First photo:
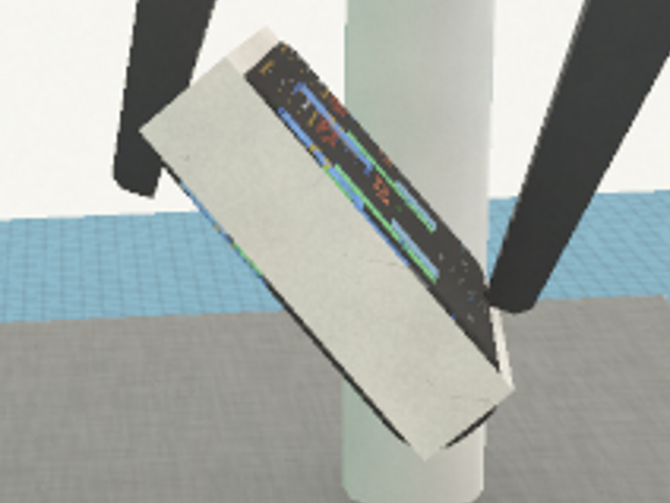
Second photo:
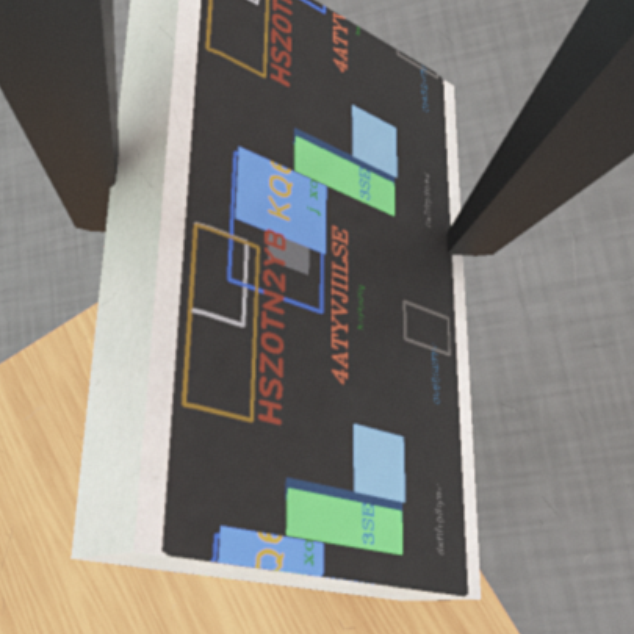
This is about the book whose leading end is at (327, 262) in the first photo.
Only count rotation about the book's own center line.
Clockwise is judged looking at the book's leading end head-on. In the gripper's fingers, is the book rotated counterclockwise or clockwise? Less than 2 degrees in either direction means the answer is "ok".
clockwise
